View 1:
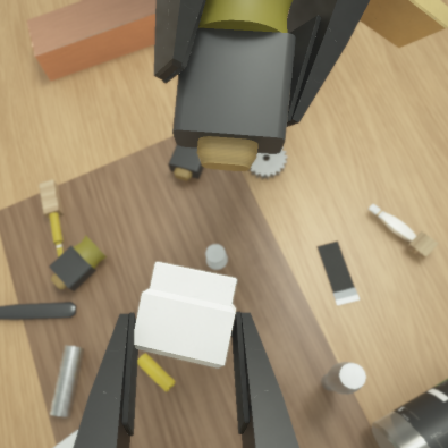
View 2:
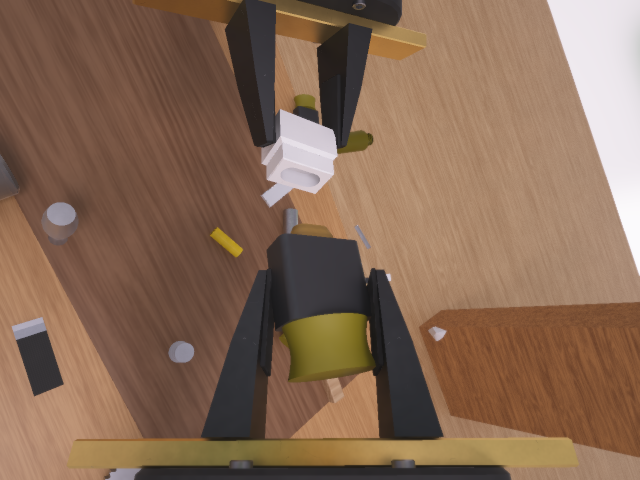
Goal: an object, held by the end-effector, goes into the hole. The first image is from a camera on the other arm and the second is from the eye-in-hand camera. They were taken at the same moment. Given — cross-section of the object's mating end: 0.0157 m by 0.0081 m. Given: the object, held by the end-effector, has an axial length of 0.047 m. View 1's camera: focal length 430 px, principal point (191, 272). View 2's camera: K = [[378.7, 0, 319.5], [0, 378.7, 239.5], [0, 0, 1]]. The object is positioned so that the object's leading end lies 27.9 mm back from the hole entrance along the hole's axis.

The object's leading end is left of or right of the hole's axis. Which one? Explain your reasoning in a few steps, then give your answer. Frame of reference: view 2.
Tip at (309, 229), hole at (300, 177)
Gap along the axis ≈ 27.9 mm
Pushed straight in, it lands at (305, 163)
Its miss has a component of 5.9 px right
Scale that way ≈ 2.64 px/mm
Offset = 5.9 / 2.64 = 2.2 mm
Answer: Right

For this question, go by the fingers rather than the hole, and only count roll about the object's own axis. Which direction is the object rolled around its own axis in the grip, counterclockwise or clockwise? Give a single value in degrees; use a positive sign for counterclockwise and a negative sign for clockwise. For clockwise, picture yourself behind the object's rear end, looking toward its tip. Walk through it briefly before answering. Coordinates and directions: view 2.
Across its tip, its midline runs from (293, 227) to (325, 230)
Square in the fingers, that would run from (291, 231) to (327, 226)
So it's rolled about 29° clockwise
Answer: -29

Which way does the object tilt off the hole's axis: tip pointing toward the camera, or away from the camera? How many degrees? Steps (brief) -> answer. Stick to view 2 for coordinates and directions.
Tip at (309, 229)
30 mm back along its center line: (324, 316)
If it were straight, that would be at (315, 316)
The difference has a component of 1.6 px away from the camera
At about 1.0 px/mm, that's 1.6 / 1.0 = 1.6 mm
Its rear end leans asin(1.6 / 30) = 3° that way, so its tip points toward the camera
Answer: Toward, 3°

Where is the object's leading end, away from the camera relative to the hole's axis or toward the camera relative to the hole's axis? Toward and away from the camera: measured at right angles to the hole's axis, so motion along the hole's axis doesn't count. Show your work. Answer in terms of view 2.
View 2: tip at (309, 229), hole at (300, 177)
View 1: tip at (225, 167), hole at (198, 270)
Let g be the gap along the axis, d the offset away from view 2's camera, and s the offset to the right in view 2
s ≈ 2.2 mm
In view 2 it looks 17.1 mm out along the axis: 0.79 g + 0.61 d - 0.01 s = 17.1
In view 1 it looks 27.9 mm out along the axis: 1.0 g = 27.9
Solving: g = 27.9 mm, d = -8.1 mm
Answer: Toward

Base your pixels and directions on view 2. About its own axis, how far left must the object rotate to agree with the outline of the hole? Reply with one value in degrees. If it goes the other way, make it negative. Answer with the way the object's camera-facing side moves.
-2

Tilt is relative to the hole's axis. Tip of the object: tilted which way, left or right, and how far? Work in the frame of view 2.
5° to the left

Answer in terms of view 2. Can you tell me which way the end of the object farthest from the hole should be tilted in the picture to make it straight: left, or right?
Left
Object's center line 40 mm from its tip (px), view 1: (241, 16)
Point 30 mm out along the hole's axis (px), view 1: (220, 165)
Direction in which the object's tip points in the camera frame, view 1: [-0.10, 0.99, -0.01]
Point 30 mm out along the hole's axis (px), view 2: (304, 246)
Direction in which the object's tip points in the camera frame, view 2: [-0.16, -0.89, 0.42]
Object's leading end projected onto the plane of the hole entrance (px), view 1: (203, 271)

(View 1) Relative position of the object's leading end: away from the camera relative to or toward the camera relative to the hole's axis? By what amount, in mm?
Toward, 8.2 mm

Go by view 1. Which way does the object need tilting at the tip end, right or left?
Left
